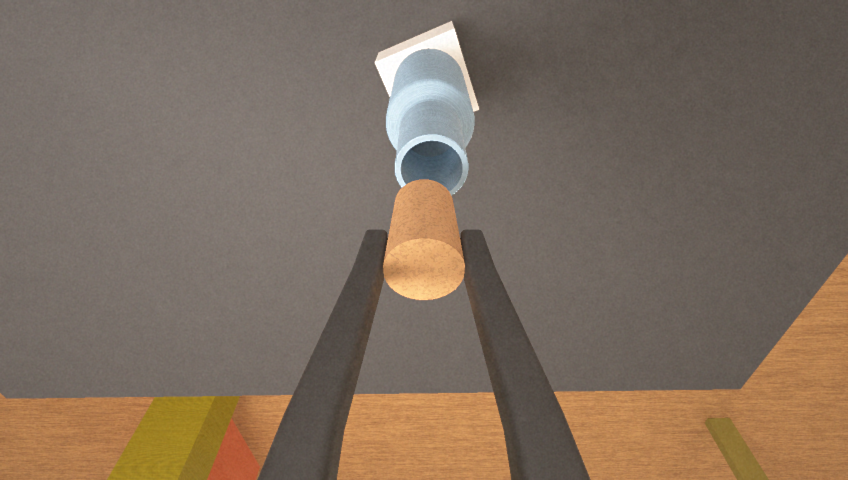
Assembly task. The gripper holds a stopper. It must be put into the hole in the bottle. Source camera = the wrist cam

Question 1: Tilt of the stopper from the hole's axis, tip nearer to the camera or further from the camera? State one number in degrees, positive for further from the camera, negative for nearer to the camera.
0
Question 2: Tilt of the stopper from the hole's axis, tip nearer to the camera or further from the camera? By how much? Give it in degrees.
0°
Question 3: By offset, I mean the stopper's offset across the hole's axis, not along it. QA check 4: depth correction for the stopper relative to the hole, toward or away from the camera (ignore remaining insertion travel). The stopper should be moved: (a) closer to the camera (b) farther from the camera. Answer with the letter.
a
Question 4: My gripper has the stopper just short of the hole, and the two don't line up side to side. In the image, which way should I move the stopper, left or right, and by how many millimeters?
Right, 3.7 mm
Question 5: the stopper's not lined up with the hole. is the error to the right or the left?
to the left
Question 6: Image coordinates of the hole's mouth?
(431, 169)
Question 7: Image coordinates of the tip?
(423, 205)
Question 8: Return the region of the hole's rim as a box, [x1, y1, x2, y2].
[400, 140, 462, 196]
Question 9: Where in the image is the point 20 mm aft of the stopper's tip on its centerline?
(423, 232)
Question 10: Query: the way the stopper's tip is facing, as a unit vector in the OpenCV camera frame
[0.00, -0.61, 0.79]
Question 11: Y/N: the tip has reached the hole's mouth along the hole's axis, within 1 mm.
no
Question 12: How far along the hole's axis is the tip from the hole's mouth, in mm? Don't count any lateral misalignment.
14.9 mm
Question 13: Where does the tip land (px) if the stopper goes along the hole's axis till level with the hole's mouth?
(423, 188)
